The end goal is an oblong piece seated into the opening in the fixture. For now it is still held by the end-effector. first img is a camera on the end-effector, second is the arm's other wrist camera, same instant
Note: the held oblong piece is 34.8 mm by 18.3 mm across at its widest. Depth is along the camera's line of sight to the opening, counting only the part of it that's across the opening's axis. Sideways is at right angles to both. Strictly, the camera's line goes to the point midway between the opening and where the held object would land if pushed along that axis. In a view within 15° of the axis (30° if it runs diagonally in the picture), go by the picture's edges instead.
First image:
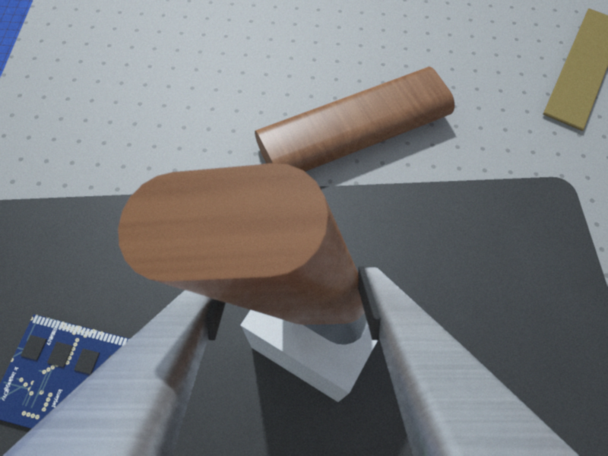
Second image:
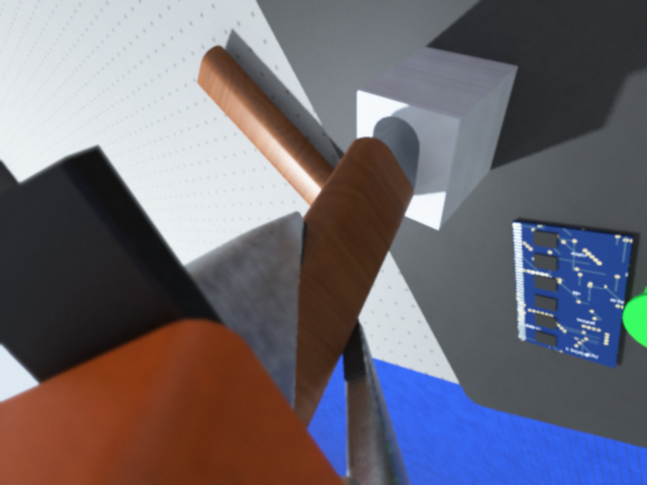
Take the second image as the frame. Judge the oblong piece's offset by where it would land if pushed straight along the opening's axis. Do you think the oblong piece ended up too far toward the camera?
No

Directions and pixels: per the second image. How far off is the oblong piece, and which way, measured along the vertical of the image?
0.7 mm toward the bottom

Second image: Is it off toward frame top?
No

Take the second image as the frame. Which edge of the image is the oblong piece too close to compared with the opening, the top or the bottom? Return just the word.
bottom

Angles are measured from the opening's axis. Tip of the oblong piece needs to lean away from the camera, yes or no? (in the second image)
No

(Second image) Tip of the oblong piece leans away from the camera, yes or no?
Yes

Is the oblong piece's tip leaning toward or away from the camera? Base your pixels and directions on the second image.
It's leaning away from the camera.

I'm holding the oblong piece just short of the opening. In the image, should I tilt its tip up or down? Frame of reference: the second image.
Down

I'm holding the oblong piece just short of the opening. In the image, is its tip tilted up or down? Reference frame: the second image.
Up

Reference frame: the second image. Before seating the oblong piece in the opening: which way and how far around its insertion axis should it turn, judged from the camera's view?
clockwise 31°

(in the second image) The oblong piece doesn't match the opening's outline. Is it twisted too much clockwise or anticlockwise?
anticlockwise
